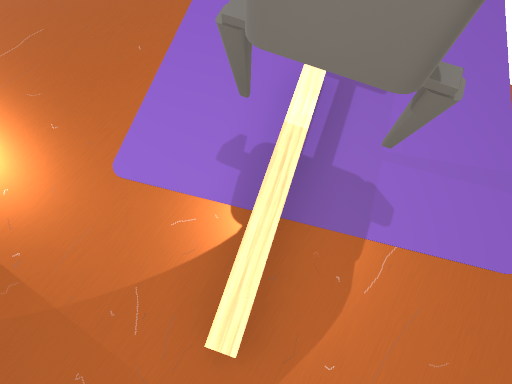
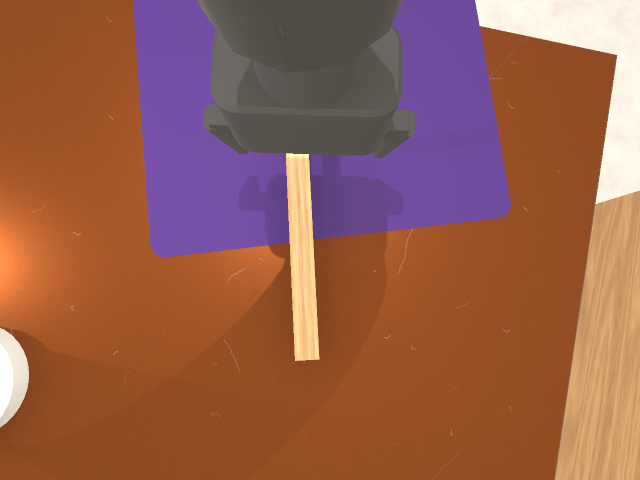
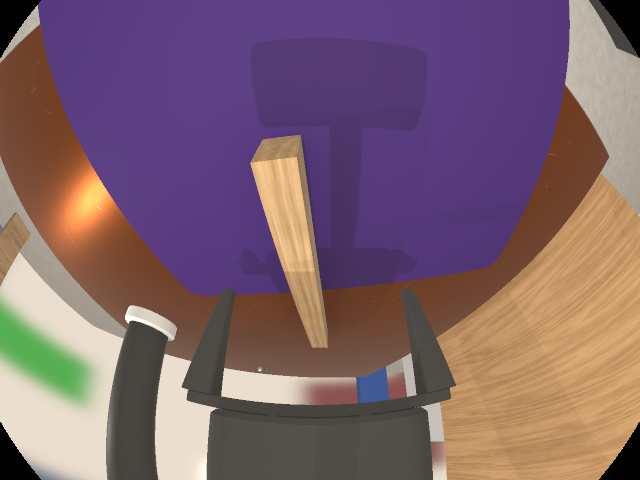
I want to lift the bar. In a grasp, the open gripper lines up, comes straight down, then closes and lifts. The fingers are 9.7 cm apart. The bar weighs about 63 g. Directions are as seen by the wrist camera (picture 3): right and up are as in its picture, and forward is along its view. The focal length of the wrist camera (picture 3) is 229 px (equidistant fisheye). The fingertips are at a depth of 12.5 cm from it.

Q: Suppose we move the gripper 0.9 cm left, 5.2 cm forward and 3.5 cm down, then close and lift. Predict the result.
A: The fingers miss it, and close on air.

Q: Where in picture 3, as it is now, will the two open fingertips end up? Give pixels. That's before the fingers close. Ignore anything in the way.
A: [250, 318] and [367, 318]

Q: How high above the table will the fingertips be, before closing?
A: 2.9 cm

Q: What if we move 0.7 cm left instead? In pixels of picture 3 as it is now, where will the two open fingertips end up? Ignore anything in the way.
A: [224, 290] and [390, 291]

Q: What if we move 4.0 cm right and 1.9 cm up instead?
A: [302, 260] and [458, 257]

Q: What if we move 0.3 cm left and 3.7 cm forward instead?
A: [249, 280] and [380, 280]

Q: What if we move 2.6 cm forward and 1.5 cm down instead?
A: [249, 304] and [387, 303]

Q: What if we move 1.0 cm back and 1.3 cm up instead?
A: [227, 271] and [408, 270]
